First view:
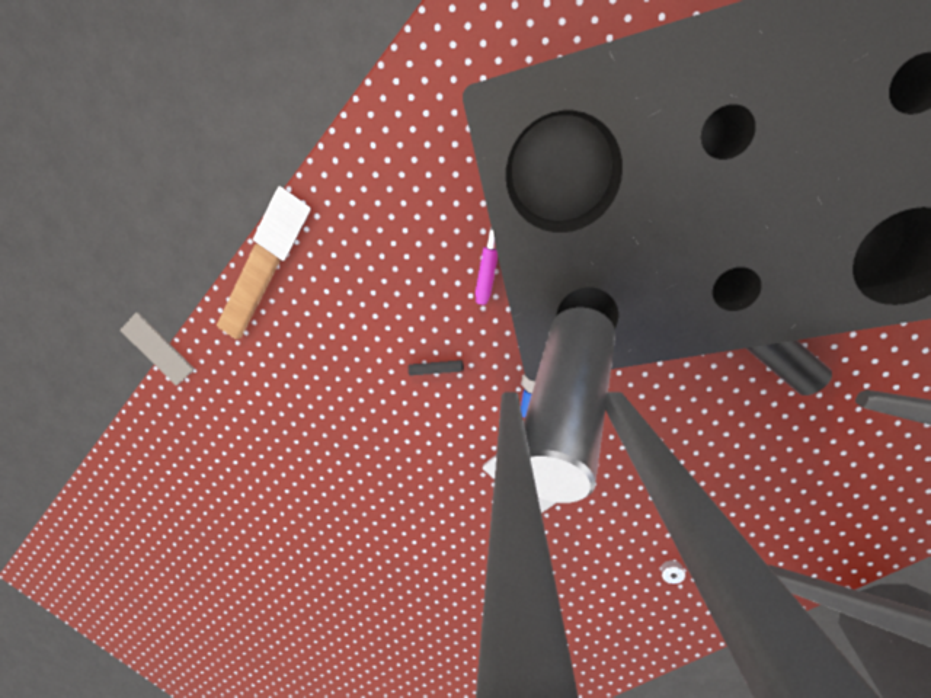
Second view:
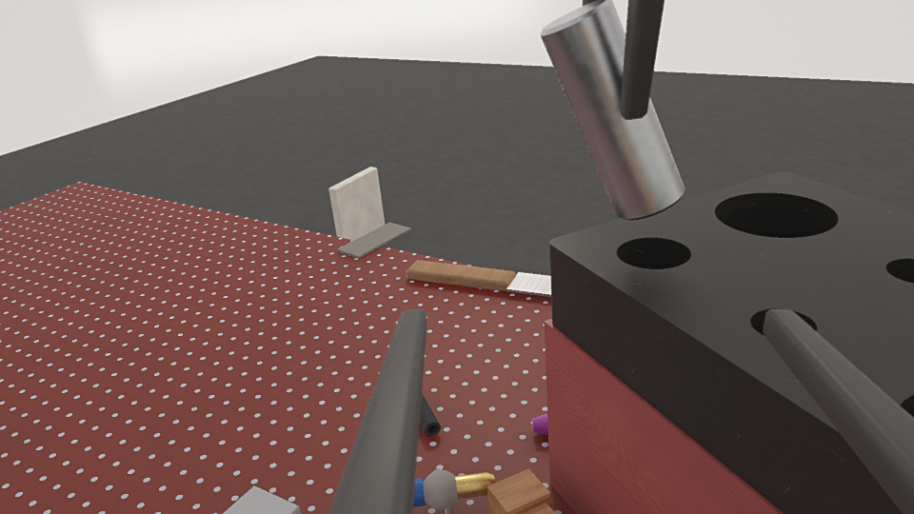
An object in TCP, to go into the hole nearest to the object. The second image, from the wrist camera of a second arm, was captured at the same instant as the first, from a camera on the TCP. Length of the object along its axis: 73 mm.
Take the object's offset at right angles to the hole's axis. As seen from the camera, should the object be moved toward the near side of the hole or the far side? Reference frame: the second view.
near
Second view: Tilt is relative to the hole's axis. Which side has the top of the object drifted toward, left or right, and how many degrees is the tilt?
Left, 22°
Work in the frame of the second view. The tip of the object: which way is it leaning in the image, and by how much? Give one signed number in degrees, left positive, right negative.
-22°
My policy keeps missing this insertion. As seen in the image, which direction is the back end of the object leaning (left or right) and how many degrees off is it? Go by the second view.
Left, 22 degrees
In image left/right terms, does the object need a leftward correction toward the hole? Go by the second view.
No
